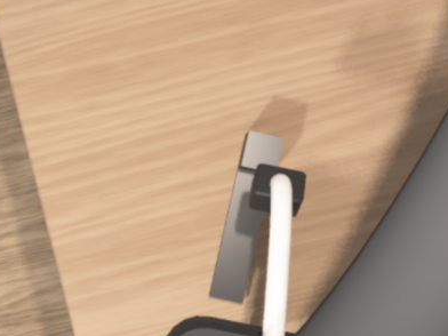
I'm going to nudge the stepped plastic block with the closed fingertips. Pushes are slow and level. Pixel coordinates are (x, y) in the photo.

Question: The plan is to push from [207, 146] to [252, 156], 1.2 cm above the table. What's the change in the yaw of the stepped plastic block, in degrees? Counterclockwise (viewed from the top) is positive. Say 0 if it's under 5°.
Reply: -17
